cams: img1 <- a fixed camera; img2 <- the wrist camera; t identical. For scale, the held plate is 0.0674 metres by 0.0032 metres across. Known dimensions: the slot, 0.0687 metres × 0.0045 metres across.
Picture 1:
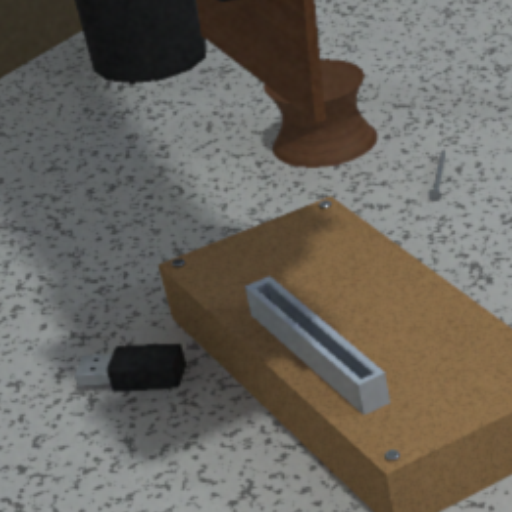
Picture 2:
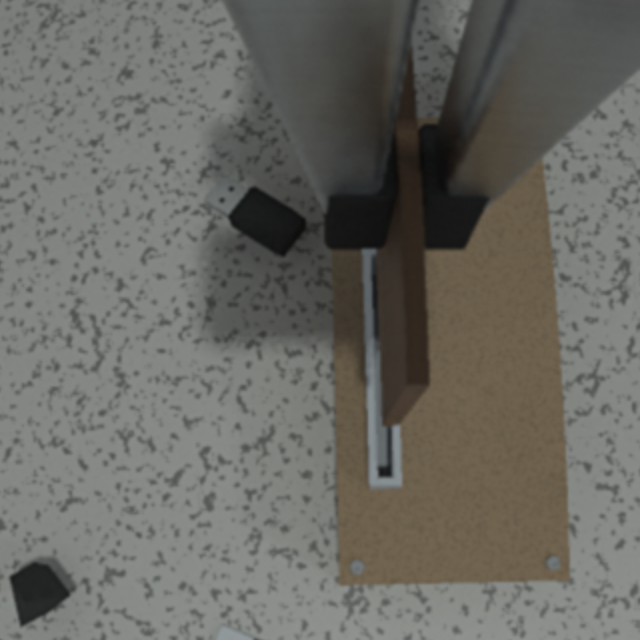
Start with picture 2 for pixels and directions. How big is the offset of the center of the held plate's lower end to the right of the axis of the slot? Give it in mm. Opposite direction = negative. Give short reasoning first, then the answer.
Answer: Leading end at [384, 260], slot at [381, 362]
Gap along the axis ≈ 86.0 mm
Pushed straight in, it lands at [382, 361]
Its miss has a component of 0.3 px to the right
Scale that way ≈ 3.4 px/mm
Offset = 0.3 / 3.4 = 0.1 mm
=> 0.1
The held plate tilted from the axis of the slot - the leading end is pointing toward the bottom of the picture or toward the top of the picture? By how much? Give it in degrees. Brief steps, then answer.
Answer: Leading end at [384, 260]
30 mm back along its center line: [397, 207]
If it were straight, that would be at [385, 199]
The difference has a component of 8.1 px toward the bottom of the picture
At about 5.34 px/mm, that's 8.1 / 5.34 = 1.5 mm
Its back end leans asin(1.5 / 30) = 3° that way, so its leading end points toward the top of the picture
=> Up, 3°
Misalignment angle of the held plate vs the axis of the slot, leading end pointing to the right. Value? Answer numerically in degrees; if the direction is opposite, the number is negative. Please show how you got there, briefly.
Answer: Leading end at [384, 260]
30 mm back along its center line: [397, 207]
If it were straight, that would be at [385, 199]
The difference has a component of 11.7 px to the right
At about 6.04 px/mm, that's 11.7 / 6.04 = 1.9 mm
Its back end leans asin(1.9 / 30) = 4° that way, so its leading end points to the left
=> -4
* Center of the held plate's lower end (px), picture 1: [260, 76]
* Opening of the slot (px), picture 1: [311, 327]
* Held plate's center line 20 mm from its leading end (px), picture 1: [252, 9]
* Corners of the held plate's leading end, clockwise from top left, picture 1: [201, 36], [211, 33], [325, 120], [315, 123]
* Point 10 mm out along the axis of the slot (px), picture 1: [306, 301]
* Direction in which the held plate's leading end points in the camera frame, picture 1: [-0.02, 0.78, 0.63]
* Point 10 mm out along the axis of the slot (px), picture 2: [382, 353]
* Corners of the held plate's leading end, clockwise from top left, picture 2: [370, 112], [385, 112], [398, 426], [381, 426]
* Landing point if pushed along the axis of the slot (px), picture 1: [311, 327]
